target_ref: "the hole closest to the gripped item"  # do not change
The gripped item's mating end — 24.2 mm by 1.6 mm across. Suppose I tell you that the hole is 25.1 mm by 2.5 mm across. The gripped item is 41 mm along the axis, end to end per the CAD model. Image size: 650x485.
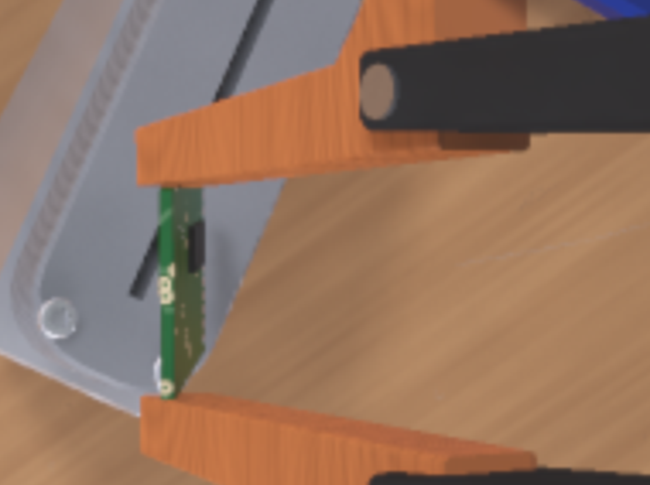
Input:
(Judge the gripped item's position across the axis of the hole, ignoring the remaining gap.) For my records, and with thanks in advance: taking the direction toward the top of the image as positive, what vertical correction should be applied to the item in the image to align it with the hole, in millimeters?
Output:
+6.5 mm
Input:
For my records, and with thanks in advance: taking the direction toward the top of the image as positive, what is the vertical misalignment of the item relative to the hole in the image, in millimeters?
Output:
-6.5 mm
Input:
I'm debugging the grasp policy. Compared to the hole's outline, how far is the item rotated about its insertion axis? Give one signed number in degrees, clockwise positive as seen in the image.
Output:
-26.0°
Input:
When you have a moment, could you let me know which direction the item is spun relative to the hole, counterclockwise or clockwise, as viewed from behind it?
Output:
Counterclockwise
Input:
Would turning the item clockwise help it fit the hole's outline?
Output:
Yes.
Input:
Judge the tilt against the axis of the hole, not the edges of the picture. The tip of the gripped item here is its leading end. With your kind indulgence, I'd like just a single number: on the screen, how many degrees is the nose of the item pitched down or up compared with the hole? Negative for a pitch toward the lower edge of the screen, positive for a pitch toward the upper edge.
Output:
+3.7°
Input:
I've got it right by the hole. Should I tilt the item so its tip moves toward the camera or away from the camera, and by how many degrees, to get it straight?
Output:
Tip toward the camera, 28.2°
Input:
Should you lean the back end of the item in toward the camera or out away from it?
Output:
away
